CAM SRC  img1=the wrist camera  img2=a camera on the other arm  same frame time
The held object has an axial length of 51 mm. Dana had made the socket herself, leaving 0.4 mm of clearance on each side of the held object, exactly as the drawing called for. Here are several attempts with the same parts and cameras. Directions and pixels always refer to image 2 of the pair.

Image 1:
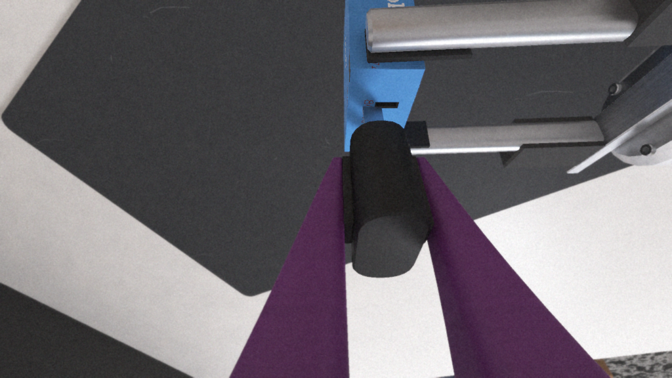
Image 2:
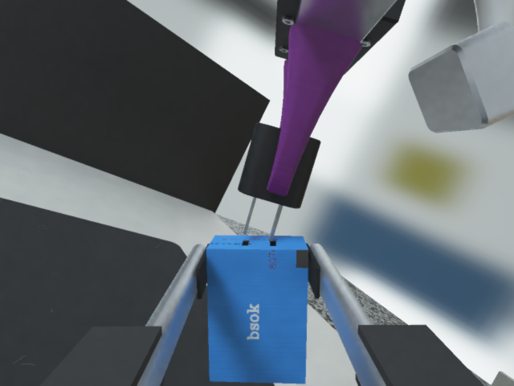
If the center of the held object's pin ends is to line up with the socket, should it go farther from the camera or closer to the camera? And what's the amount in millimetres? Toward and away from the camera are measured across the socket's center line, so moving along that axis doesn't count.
closer, 4.9 mm

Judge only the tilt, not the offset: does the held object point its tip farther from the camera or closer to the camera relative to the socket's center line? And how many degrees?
farther, 1 deg

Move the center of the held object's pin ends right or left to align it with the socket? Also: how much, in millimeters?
right, 0.7 mm
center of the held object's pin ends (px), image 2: (257, 235)
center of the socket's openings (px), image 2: (259, 243)

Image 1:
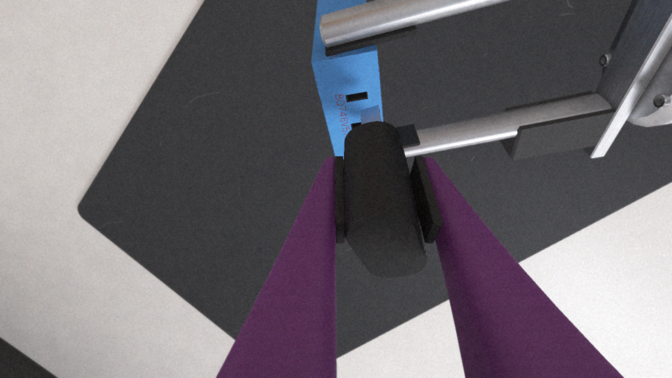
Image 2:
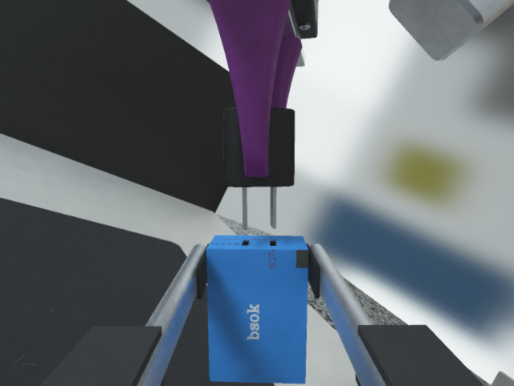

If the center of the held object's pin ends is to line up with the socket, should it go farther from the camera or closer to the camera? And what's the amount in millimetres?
farther, 5.1 mm

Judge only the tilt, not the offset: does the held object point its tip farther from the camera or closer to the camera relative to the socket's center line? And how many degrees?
closer, 2 deg

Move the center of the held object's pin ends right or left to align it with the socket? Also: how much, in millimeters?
right, 0.1 mm
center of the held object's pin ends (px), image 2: (259, 227)
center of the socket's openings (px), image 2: (259, 243)

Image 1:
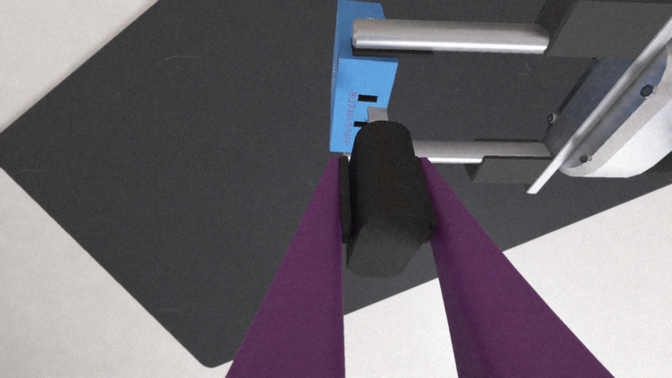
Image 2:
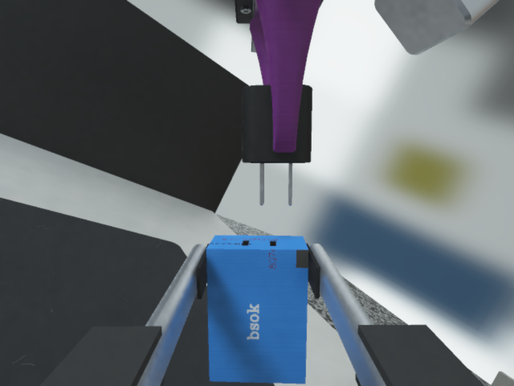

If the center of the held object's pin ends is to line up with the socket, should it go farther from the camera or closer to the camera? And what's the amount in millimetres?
farther, 0.2 mm

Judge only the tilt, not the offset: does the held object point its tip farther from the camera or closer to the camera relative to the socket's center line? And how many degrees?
closer, 1 deg

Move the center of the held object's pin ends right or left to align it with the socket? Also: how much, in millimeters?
left, 7.6 mm
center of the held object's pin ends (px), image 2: (276, 204)
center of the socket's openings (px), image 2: (259, 243)
